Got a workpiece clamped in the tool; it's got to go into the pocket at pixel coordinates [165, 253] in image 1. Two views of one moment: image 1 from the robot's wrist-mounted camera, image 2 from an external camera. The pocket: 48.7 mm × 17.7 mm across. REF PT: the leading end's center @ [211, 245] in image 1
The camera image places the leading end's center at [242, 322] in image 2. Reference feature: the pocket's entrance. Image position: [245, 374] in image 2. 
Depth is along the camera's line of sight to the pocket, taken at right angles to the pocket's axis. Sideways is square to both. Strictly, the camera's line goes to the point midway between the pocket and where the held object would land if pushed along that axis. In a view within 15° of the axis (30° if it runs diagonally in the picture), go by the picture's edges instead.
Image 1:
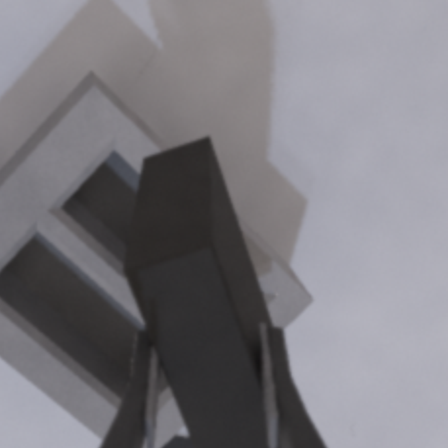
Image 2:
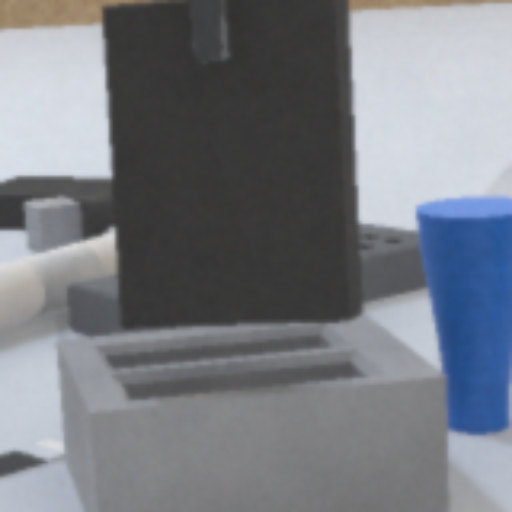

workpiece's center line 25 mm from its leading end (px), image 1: [212, 290]
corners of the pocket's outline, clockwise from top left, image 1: [114, 151], [265, 295], [212, 347], [59, 209]
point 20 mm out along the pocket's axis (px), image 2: [240, 278]
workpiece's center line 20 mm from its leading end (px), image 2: [236, 219]
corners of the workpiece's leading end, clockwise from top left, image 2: [124, 329], [144, 322], [359, 315], [347, 322]
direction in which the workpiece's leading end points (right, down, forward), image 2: [0.06, 0.99, 0.10]
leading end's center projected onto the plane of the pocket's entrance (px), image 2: [245, 388]
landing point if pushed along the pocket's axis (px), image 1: [203, 229]
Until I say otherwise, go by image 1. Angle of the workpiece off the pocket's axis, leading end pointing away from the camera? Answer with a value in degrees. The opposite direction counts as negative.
-2
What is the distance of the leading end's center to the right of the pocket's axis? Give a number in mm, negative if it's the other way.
10
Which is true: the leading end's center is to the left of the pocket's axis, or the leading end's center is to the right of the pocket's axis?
right
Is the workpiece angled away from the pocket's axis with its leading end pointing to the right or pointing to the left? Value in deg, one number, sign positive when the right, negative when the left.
8
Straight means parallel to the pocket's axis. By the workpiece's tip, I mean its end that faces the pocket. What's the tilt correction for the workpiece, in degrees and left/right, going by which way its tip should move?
8° left
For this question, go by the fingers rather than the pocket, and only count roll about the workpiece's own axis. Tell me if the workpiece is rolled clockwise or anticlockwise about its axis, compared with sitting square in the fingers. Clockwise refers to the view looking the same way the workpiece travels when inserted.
anticlockwise
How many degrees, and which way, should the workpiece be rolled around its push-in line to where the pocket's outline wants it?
26° counterclockwise.
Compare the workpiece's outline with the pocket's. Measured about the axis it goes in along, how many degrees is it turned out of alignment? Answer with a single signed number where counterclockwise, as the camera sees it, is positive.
-26 degrees
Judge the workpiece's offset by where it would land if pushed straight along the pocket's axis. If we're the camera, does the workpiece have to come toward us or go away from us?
away from us
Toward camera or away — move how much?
2 mm away from the camera.
